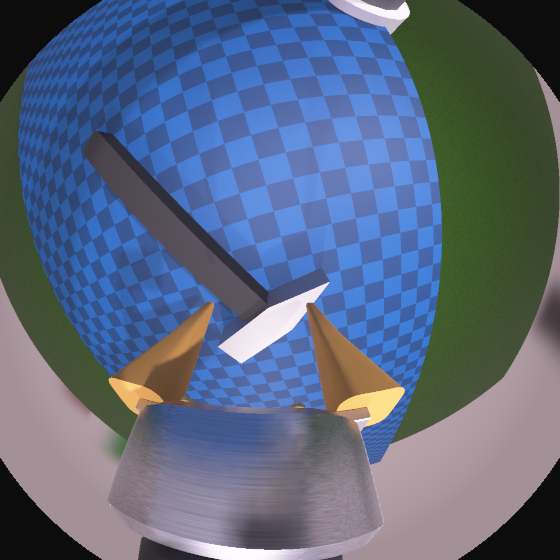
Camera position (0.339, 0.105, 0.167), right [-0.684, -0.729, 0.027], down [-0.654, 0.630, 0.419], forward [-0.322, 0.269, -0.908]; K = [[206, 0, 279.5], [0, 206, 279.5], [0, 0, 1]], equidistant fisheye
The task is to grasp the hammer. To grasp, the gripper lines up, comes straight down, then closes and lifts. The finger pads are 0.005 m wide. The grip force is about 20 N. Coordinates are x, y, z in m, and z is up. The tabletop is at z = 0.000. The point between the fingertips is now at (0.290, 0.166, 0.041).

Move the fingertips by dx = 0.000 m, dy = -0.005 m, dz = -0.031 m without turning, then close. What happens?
A finger hits the hammer on the way in.

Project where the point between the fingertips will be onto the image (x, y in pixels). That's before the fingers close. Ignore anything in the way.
(265, 281)
